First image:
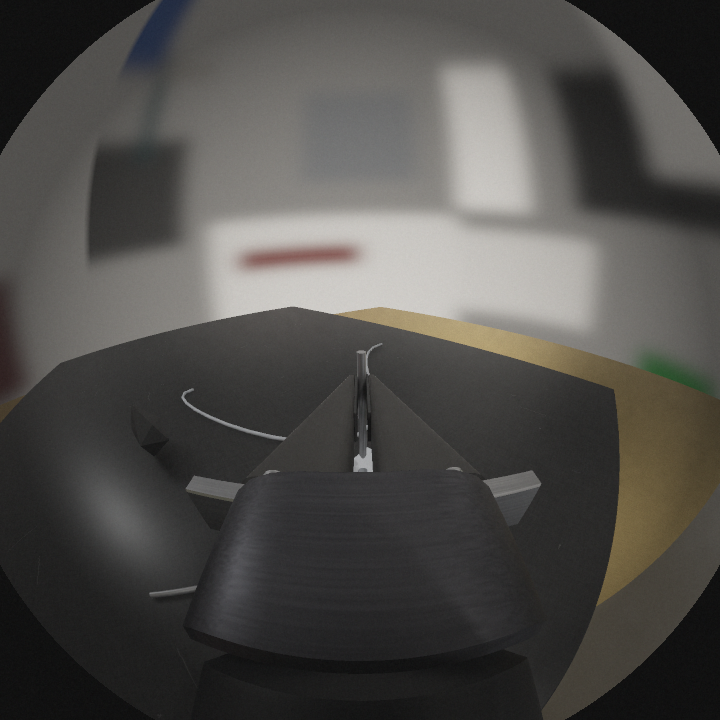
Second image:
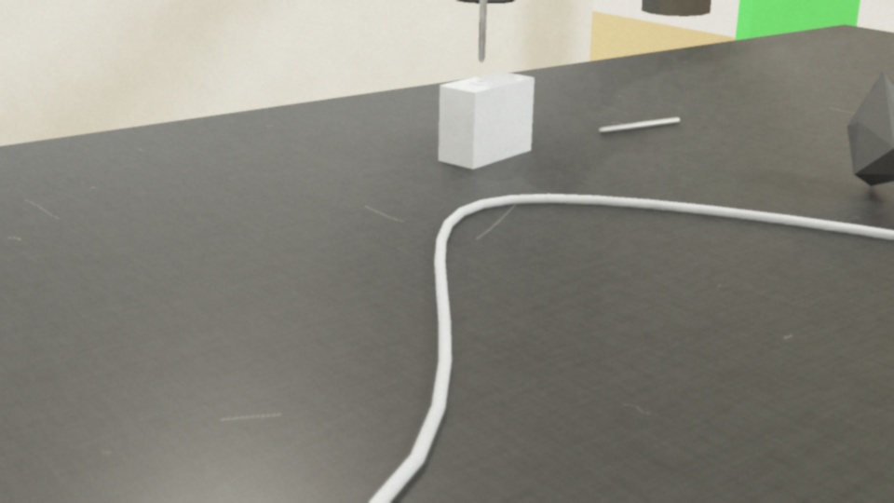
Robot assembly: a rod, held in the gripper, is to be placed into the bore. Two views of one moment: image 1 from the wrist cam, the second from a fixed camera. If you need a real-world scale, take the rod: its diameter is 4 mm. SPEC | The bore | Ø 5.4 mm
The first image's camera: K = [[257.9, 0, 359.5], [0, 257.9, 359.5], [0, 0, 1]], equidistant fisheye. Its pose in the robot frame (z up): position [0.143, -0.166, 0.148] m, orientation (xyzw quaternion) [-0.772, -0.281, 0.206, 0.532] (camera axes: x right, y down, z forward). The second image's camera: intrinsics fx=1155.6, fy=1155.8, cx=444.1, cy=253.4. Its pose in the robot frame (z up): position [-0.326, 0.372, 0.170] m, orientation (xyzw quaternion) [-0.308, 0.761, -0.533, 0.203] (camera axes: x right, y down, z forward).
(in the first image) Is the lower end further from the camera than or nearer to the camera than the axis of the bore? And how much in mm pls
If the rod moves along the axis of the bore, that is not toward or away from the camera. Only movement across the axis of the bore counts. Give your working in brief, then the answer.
The first image: lower end at [362, 457], bore at [362, 471]
The second image: lower end at [481, 62], bore at [481, 81]
Let g be the gap along the axis, d the offset away from the first image's camera, and s the offset to the right in the first image
s ≈ 0.2 mm
In the first image it looks 7.6 mm out along the axis: 0.71 g + 0.71 d = 7.6
In the second image it looks 10.0 mm out along the axis: 0.98 g - 0.21 d = 10.0
Solving: g = 10.3 mm, d = 0.4 mm
Answer: 0.4 mm further
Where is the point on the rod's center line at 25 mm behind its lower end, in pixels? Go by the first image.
[362, 419]
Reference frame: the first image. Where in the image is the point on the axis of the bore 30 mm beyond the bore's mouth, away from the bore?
[362, 428]
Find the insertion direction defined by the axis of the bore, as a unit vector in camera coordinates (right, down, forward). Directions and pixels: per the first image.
[0.02, 0.94, 0.35]
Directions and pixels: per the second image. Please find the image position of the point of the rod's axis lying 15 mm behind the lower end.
[482, 33]
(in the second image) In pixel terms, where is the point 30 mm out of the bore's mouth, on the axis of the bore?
[482, 24]
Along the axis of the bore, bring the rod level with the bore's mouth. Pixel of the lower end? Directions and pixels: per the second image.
[480, 81]
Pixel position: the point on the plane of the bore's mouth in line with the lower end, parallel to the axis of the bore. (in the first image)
[363, 470]
